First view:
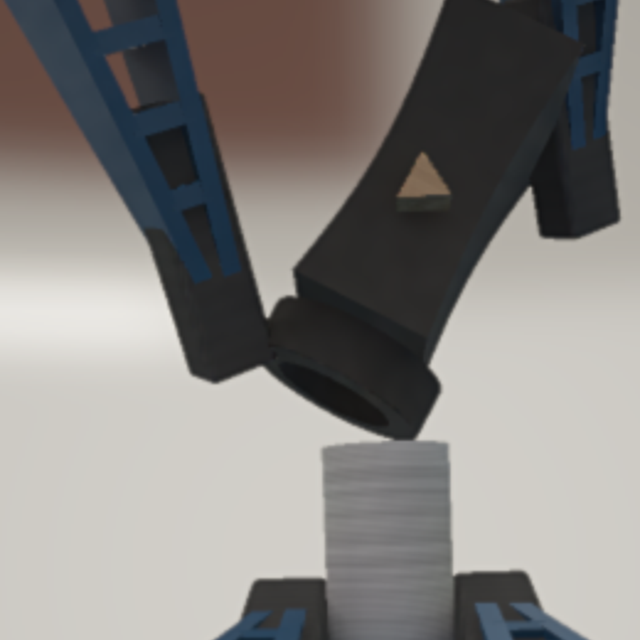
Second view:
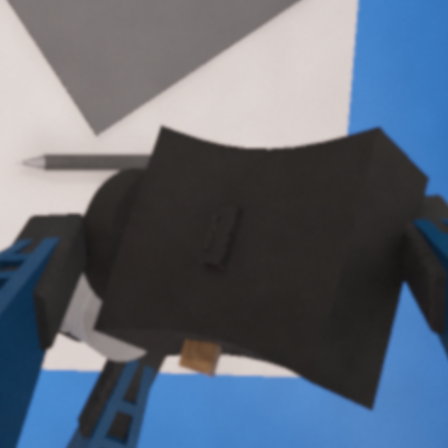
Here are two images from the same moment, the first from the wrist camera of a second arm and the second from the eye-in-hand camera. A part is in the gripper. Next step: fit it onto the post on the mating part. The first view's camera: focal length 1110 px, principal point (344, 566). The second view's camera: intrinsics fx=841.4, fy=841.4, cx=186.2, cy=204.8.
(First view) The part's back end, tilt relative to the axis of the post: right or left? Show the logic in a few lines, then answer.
Leading end at (333, 395)
50 mm back along its center line: (486, 112)
If it were straight, that would be at (322, 57)
The difference has a component of 164.4 px right
At about 6.63 px/mm, that's 164.4 / 6.63 = 24.8 mm
Its back end leans asin(24.8 / 50) = 30° that way, so its leading end points left
Final answer: Right

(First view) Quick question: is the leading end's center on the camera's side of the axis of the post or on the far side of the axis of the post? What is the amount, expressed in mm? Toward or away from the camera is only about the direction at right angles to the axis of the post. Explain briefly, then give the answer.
The first view: leading end at (333, 395), post at (385, 446)
The second view: leading end at (131, 238), post at (123, 319)
Let g be the gap along the axis, d the offset away from the first view's camera, and s the offset to the right in the first view
s ≈ -7.1 mm
In the first view it looks 7.9 mm out along the axis: 1.0 g - 0.08 d = 7.9
In the second view it looks -15.0 mm across the axis (down is positive): -0.99 d - 0.1 s = -15.0
Solving: g = 9.2 mm, d = 15.9 mm
Final answer: Far side, 15.9 mm

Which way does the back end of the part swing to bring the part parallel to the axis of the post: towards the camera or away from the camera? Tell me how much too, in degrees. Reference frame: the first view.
Towards, 8°
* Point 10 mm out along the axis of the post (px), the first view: (382, 372)
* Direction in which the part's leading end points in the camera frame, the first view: [-0.47, 0.88, -0.08]
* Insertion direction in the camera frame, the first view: [0.03, 1.00, 0.03]
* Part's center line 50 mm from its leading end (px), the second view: (353, 268)
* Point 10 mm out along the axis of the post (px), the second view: (136, 326)
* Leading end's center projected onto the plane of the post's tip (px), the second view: (120, 237)
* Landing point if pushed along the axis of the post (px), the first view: (335, 456)
